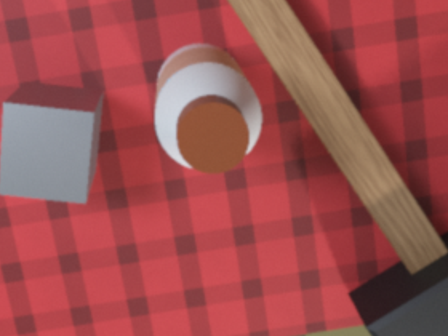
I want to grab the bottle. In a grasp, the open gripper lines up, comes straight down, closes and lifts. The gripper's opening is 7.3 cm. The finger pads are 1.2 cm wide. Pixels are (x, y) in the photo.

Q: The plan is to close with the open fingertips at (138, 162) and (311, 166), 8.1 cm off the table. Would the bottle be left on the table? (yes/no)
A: yes
